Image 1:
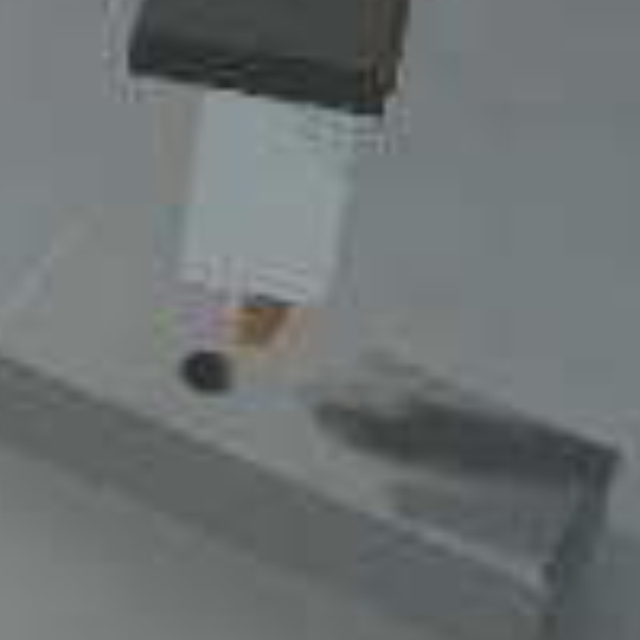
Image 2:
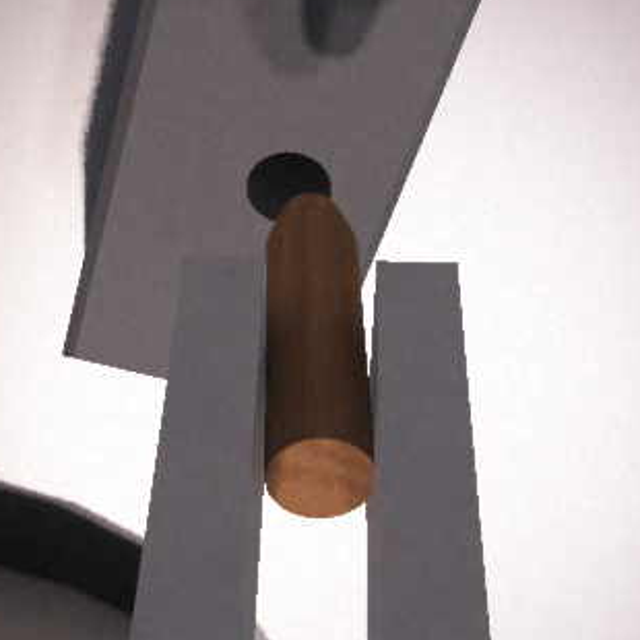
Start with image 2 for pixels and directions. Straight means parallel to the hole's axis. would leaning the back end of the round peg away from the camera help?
yes
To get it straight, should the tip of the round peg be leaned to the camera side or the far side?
Lean it 2° to the camera side.
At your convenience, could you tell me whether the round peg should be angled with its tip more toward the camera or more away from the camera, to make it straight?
Toward
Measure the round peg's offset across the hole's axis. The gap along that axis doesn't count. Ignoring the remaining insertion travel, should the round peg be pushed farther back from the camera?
Yes.
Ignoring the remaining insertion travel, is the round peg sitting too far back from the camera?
No.
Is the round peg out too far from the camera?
No
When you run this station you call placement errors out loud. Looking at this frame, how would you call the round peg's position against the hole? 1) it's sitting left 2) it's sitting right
2
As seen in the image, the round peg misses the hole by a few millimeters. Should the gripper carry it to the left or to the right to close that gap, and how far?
To the left, 1.9 mm
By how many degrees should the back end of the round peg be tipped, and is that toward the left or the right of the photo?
2°, toward the left.
